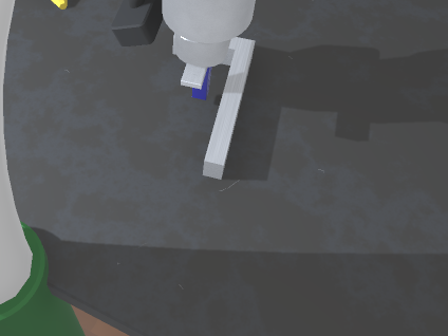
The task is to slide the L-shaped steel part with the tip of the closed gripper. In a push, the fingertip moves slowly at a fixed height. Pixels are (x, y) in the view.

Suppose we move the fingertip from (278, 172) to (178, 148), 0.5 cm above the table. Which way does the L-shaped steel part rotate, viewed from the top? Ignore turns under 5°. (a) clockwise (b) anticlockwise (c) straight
a
